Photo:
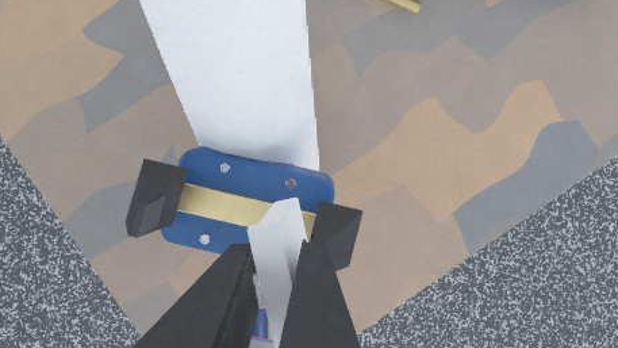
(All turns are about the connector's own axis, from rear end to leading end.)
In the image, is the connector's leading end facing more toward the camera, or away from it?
Away
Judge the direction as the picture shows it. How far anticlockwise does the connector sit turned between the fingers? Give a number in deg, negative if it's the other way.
+12
